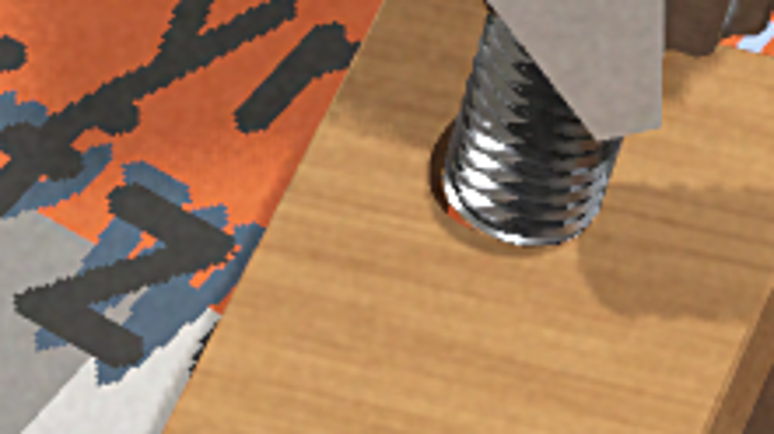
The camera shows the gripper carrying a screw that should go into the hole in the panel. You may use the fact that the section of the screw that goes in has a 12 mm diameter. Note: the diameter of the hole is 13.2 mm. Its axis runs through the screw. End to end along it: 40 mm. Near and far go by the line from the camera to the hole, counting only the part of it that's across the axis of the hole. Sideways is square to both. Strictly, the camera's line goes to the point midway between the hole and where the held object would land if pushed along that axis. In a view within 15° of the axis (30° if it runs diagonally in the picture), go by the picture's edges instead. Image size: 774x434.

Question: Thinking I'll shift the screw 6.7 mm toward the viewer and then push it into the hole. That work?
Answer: No. That move goes the wrong way. Swing the screw's top 23 degrees to the left, pivoting on its leading end. Move the screw 6.7 mm away from the viewer. Then push it straight in.
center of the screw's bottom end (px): (520, 191)
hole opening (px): (515, 162)
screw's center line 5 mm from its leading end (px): (534, 146)
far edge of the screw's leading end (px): (501, 133)
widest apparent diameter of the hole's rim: 178 px
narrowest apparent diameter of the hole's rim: 139 px
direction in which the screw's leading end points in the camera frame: [-0.34, 0.66, 0.68]
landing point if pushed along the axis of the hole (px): (533, 232)
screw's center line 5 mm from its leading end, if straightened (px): (507, 151)
